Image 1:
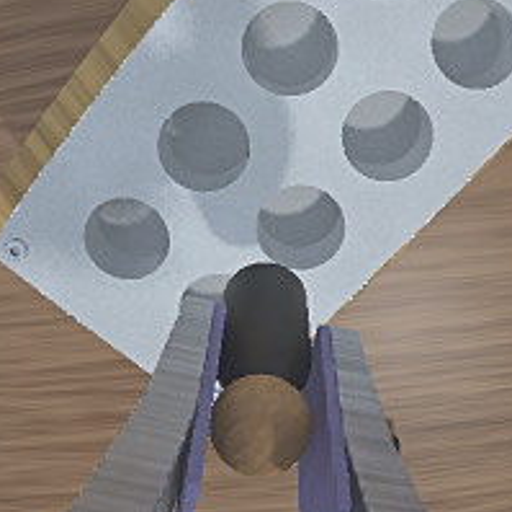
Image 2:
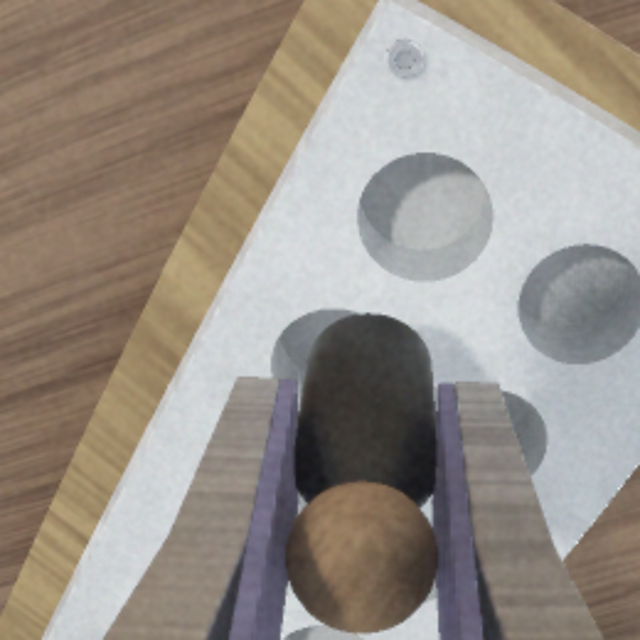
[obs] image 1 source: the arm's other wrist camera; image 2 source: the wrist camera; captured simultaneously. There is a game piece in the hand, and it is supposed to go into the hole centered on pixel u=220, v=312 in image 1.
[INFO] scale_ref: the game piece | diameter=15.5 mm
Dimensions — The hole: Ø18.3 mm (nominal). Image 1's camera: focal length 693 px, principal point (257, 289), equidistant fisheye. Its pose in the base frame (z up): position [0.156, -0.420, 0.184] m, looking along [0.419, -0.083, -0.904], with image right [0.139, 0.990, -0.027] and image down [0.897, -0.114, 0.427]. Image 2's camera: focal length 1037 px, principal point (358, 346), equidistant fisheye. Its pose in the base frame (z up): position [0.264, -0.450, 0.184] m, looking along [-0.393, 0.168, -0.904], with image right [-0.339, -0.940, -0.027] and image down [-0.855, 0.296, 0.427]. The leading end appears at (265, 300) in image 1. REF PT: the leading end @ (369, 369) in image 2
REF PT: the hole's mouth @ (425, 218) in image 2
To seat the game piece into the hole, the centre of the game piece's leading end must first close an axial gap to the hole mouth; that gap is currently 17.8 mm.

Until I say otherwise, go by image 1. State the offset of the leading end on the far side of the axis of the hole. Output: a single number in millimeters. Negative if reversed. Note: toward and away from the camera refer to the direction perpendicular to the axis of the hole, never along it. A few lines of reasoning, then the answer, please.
Image 1: leading end at (265, 300), hole at (220, 312)
Image 2: leading end at (369, 369), hole at (425, 218)
Let g be the gap along the axis, d the offset away from image 1's camera, and s the offset to the right in image 1
s ≈ 8.5 mm
In image 1 it looks -3.6 mm out along the axis: 0.46 g + 0.88 d - 0.05 s = -3.6
In image 2 it looks 17.6 mm out along the axis: 0.31 g - 0.95 d - 0.02 s = 17.6
Solving: g = 17.8 mm, d = -12.9 mm
Answer: -12.9
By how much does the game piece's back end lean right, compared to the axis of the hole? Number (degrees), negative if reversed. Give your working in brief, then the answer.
Leading end at (265, 300)
30 mm back along its center line: (261, 391)
If it were straight, that would be at (261, 391)
The difference has a component of 0.0 px right
At about 6.89 px/mm, that's 0.0 / 6.89 = 0.0 mm
Its back end leans asin(0.0 / 30) = 0° that way
Answer: 0
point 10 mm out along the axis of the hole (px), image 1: (216, 335)
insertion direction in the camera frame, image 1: [0.03, -0.43, 0.90]
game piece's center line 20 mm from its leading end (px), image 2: (365, 453)
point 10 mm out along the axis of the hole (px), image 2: (427, 243)
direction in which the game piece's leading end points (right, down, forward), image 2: [0.03, -0.43, 0.90]
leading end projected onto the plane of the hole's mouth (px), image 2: (371, 311)
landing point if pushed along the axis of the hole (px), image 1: (266, 261)
